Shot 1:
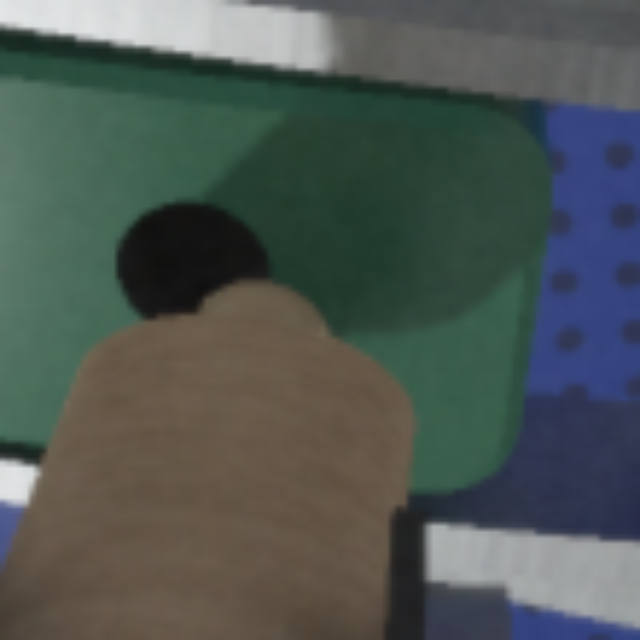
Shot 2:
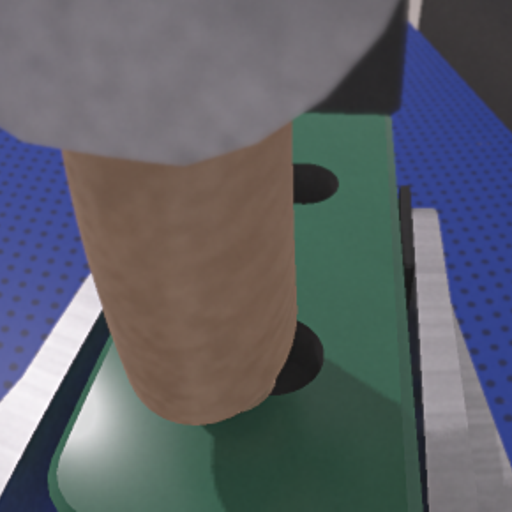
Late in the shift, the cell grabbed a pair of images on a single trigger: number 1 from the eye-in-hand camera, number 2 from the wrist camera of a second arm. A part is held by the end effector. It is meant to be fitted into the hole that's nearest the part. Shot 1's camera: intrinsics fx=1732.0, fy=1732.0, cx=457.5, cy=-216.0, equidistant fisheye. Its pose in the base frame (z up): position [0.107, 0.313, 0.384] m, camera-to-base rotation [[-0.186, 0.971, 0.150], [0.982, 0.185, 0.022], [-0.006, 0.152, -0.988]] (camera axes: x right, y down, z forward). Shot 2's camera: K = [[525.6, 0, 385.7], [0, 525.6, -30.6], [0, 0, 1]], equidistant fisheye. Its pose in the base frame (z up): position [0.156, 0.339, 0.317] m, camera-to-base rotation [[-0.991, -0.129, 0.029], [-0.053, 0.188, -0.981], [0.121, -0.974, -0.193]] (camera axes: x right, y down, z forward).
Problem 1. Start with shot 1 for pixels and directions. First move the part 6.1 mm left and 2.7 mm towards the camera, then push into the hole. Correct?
Yes. It's already straight, so go ahead.
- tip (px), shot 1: (260, 339)
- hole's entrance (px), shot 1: (193, 271)
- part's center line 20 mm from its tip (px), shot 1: (223, 492)
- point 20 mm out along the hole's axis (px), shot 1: (149, 415)
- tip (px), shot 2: (224, 375)
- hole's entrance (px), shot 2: (269, 352)
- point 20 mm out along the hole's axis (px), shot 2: (256, 219)
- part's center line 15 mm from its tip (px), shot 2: (205, 274)
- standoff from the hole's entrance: 2.5 mm
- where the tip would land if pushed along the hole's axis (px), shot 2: (227, 387)
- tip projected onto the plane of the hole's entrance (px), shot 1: (264, 322)
